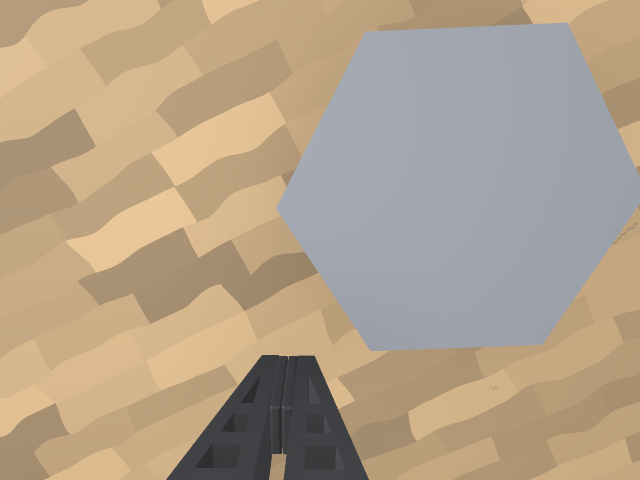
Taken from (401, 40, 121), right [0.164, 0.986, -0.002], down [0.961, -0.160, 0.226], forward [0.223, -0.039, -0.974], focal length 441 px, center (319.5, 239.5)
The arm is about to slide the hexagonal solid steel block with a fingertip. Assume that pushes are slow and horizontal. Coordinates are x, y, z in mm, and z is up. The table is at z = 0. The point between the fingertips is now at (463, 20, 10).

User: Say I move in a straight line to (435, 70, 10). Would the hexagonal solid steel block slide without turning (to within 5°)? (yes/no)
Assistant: no

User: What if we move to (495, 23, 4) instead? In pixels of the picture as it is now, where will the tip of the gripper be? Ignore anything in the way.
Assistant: (317, 459)
